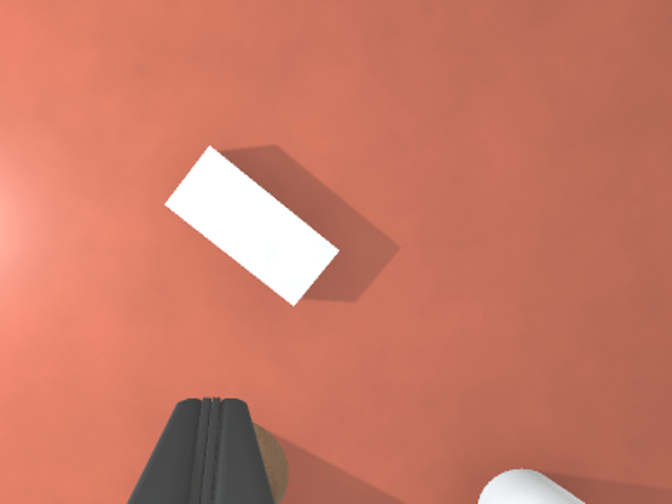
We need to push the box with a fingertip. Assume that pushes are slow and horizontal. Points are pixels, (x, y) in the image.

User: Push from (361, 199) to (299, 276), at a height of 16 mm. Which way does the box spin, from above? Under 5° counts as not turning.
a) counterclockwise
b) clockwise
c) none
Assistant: b

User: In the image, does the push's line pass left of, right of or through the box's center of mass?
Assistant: Right of it

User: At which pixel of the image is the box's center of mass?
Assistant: (252, 227)

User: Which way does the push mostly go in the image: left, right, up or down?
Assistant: down
